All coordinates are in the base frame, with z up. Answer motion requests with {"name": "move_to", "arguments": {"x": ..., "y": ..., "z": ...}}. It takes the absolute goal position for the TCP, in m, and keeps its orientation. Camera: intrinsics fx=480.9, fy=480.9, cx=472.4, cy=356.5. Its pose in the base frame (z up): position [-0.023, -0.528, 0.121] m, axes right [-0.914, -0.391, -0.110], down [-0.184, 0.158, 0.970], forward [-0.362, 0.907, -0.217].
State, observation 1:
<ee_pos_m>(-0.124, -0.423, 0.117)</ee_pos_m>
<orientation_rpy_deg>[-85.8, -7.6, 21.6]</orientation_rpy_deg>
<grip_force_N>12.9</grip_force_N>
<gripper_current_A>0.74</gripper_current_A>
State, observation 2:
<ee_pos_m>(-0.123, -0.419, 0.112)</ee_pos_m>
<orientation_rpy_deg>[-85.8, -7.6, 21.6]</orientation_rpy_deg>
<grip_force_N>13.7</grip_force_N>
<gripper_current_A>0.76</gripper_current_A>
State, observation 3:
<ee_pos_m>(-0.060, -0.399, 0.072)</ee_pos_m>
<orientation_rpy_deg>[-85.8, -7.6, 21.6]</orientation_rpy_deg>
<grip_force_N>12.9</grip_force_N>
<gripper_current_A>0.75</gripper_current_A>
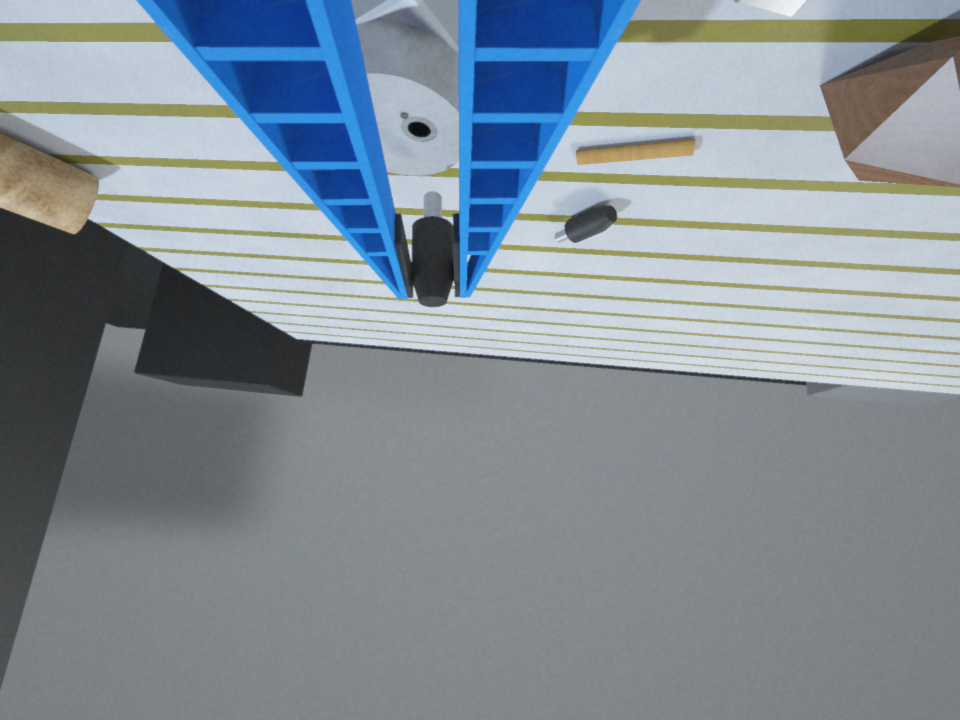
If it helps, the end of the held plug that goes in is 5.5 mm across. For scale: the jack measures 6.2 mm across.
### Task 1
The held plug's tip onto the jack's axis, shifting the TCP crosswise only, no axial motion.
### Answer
{"name": "move_to", "arguments": {"x": -0.050, "y": -0.415, "z": 0.072}}
